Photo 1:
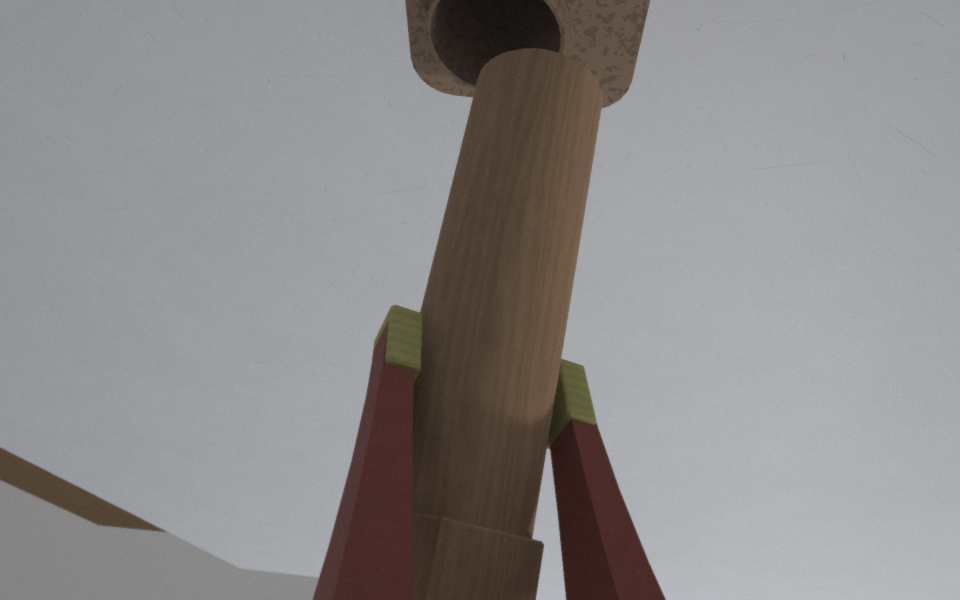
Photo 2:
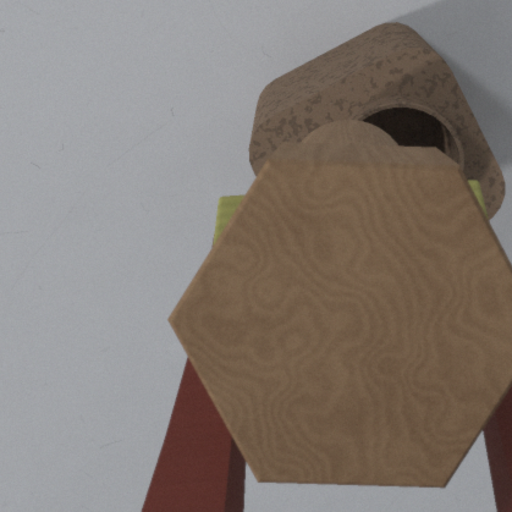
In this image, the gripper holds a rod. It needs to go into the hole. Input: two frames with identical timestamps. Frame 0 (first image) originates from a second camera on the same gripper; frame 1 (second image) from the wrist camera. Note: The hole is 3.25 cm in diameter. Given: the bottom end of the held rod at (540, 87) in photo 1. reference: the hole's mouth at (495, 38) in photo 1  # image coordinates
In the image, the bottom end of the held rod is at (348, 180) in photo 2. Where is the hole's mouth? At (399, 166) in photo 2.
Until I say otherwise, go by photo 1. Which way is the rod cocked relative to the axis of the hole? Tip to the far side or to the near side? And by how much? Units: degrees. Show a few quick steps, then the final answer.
Tip at (540, 87)
50 mm back along its center line: (503, 269)
If it were straight, that would be at (513, 247)
The difference has a component of 27.4 px to the far side
At about 2.79 px/mm, that's 27.4 / 2.79 = 9.8 mm
Its back end leans asin(9.8 / 50) = 11° that way, so its tip points to the near side
=> near side, 11 degrees
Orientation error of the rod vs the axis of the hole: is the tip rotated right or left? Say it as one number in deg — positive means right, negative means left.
+1
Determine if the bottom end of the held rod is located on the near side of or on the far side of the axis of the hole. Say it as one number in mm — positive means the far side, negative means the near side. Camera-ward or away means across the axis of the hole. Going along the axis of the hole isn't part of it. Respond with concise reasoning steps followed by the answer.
Photo 1: tip at (540, 87), hole at (495, 38)
Photo 2: tip at (348, 180), hole at (399, 166)
Let g be the gap along the axis, d the offset away from photo 1's camera, and s the offset to the right in photo 1
s ≈ 13.4 mm
In photo 1 it looks 8.3 mm out along the axis: 0.6 g + 0.8 d - 0.05 s = 8.3
In photo 2 it looks -1.8 mm out along the axis: 0.31 g - 0.95 d - 0.02 s = -1.8
Solving: g = 8.9 mm, d = 4.5 mm
=> +4.5
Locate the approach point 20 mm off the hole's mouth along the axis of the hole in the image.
(482, 92)
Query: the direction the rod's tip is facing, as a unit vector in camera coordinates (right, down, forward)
[0.19, -0.91, 0.38]
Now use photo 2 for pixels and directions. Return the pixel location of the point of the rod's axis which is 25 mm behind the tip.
(349, 193)
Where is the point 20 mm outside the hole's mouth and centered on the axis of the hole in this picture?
(409, 191)
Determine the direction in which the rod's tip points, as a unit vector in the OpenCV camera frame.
[-0.01, -0.07, 1.00]
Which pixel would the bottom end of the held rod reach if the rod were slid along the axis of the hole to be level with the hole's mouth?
(346, 169)
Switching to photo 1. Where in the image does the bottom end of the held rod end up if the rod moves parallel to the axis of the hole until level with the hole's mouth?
(544, 64)
